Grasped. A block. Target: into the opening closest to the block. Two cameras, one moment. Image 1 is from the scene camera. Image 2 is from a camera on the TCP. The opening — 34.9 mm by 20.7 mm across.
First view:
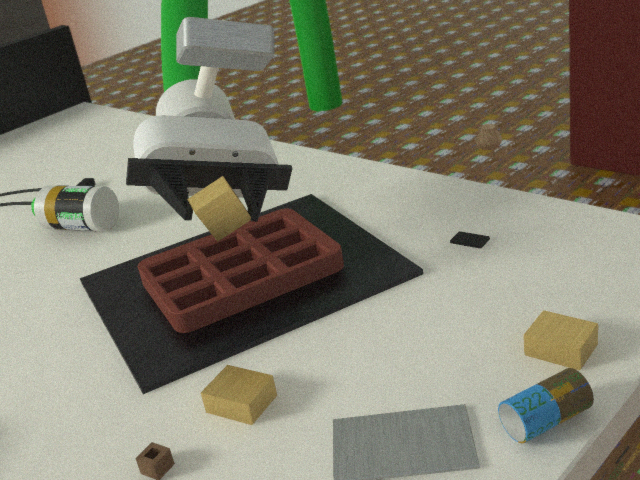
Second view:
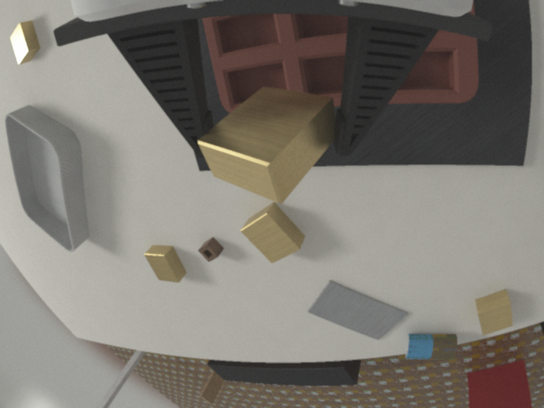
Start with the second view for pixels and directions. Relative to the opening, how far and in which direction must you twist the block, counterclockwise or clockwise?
Twist it 7.0° counterclockwise.
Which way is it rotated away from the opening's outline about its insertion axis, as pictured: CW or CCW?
CW
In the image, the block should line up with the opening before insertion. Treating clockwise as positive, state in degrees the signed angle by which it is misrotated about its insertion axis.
+7.0°
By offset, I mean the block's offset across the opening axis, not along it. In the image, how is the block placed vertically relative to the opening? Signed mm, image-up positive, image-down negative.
-8 mm
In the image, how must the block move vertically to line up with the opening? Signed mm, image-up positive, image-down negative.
+8 mm
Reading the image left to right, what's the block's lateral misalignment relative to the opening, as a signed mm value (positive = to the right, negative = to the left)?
-8 mm
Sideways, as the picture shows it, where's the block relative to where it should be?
Too far left
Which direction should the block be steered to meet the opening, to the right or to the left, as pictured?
It should be steered to the right.
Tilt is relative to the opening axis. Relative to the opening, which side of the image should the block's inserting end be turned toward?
Left
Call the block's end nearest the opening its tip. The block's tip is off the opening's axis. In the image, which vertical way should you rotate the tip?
Down
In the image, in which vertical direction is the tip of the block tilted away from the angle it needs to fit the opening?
Up
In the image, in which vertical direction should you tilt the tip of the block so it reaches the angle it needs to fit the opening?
Down
